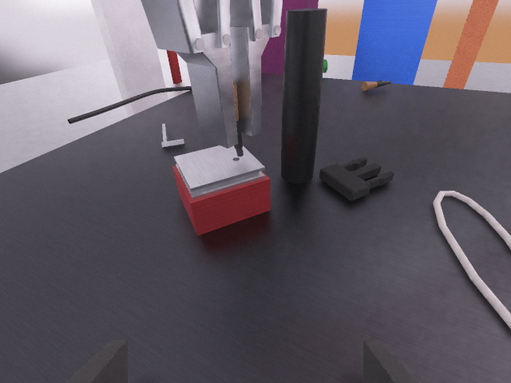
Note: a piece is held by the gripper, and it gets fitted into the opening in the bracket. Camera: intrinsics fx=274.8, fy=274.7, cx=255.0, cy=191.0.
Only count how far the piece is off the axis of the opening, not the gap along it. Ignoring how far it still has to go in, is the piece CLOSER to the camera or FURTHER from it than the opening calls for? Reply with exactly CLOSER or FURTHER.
CLOSER

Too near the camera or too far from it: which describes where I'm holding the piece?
Too near the camera.

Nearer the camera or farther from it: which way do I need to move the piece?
Farther from it.

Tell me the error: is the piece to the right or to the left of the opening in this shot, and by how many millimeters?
To the right, 3.0 millimeters

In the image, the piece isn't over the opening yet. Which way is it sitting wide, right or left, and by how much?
Right, 3.0 mm

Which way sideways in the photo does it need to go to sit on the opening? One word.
left
